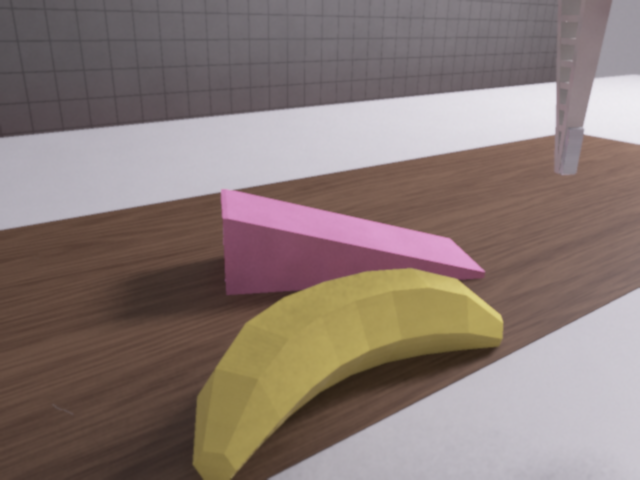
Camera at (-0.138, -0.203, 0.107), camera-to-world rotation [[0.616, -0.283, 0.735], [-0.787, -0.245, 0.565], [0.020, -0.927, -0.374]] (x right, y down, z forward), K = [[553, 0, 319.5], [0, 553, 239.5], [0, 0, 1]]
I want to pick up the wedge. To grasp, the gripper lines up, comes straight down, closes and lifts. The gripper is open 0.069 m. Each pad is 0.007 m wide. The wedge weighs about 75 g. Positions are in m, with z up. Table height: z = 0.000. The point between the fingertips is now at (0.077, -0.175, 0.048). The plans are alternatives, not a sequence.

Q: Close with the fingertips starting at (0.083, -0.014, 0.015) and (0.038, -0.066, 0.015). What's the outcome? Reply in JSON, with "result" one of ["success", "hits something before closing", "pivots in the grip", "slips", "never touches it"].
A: {"result": "hits something before closing"}

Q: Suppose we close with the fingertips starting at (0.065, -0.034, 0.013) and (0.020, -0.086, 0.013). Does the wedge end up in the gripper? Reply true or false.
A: true

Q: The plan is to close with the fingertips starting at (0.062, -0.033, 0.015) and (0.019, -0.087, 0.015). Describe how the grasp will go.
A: It's held firmly, and lifts cleanly.

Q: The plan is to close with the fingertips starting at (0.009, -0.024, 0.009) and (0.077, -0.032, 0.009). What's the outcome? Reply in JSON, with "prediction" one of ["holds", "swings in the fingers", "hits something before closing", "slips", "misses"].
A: {"prediction": "slips"}

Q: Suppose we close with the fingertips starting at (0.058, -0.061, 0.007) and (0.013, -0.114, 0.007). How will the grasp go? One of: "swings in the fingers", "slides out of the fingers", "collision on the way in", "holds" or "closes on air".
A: collision on the way in

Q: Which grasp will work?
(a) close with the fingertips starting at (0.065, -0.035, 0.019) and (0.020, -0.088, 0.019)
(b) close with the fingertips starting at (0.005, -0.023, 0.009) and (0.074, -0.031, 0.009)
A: (a)

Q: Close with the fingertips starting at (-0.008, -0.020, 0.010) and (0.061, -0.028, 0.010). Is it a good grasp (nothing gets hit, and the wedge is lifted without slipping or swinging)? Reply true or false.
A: false

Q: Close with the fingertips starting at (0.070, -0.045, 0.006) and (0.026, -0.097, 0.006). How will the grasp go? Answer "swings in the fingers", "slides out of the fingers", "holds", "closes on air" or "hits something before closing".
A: holds

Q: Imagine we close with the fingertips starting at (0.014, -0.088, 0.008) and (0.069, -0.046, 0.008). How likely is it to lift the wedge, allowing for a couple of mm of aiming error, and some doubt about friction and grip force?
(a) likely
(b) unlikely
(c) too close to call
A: a

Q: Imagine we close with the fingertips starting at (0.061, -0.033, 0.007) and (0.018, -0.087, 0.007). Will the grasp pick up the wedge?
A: Yes
